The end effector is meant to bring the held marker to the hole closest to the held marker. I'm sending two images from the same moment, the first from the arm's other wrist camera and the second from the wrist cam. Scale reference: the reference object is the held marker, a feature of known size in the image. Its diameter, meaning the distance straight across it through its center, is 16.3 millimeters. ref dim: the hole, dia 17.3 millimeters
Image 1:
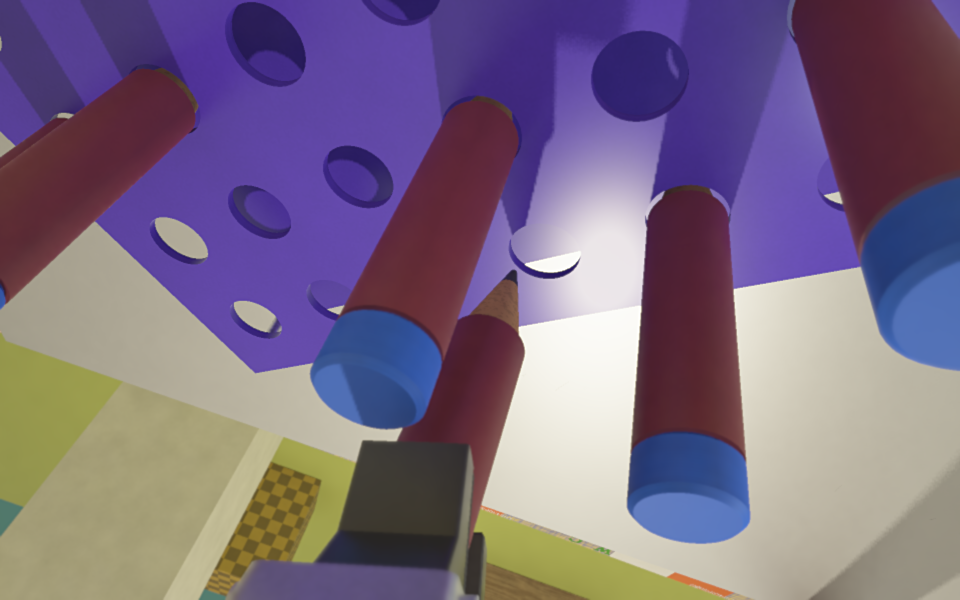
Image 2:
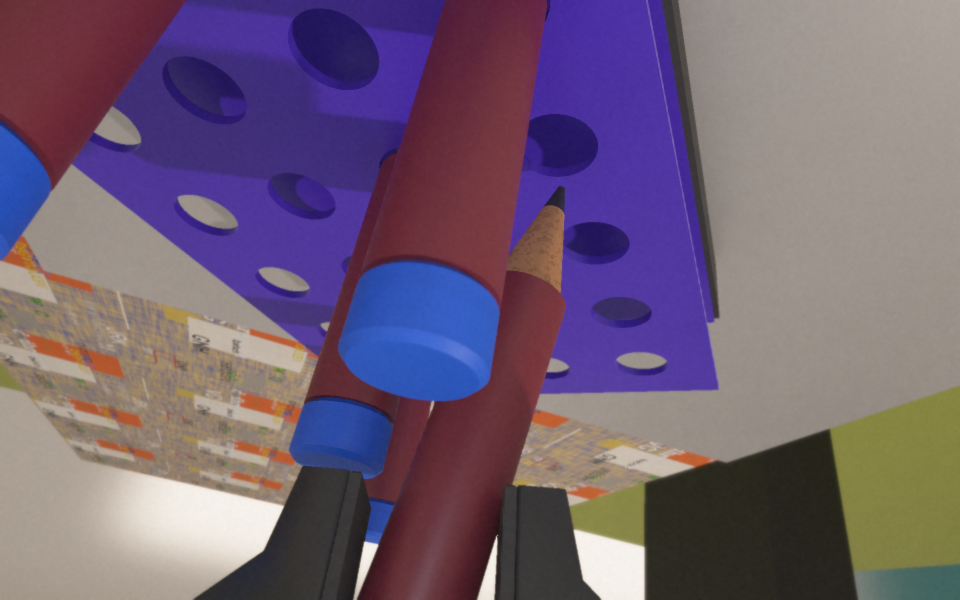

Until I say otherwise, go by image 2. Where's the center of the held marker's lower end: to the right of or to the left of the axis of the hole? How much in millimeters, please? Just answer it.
Right, 2.1 mm

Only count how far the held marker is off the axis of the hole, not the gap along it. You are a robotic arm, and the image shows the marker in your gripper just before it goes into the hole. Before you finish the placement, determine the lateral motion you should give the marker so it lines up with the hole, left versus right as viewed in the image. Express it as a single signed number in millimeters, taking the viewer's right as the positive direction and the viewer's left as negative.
-2.1 mm

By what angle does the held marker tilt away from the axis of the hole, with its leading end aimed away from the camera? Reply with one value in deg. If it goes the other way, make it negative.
0.1

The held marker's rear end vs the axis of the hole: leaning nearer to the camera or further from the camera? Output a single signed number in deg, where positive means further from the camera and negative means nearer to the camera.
-0.1

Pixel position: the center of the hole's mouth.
(555, 147)

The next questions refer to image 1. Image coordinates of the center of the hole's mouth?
(544, 252)

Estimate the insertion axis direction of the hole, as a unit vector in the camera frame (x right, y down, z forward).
[0.23, -0.70, 0.68]

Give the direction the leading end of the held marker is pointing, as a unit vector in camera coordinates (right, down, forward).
[0.24, -0.57, 0.79]

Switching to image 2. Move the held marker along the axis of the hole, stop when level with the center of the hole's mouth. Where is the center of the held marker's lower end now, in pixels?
(563, 170)

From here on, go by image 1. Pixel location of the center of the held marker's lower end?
(513, 272)

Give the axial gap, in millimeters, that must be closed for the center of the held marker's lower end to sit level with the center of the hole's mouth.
5.3 mm

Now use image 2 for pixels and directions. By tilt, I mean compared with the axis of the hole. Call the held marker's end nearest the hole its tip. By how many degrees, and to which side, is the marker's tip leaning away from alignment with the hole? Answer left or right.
10.1 degrees, right

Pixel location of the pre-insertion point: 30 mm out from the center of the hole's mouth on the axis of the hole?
(542, 265)

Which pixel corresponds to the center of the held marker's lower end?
(561, 188)

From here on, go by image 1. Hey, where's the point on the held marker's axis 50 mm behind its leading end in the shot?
(455, 425)

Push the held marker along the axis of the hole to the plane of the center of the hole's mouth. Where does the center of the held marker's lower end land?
(518, 257)

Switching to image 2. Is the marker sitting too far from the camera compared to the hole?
Yes

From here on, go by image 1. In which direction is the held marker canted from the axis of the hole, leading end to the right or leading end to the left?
Right
